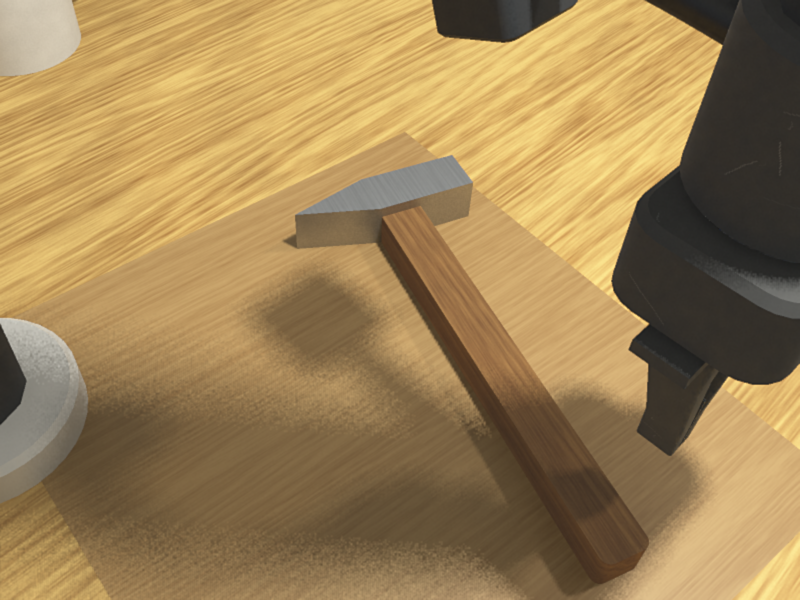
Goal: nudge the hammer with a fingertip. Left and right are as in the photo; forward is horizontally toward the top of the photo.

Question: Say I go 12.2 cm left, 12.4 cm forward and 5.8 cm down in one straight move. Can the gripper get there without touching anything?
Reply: No
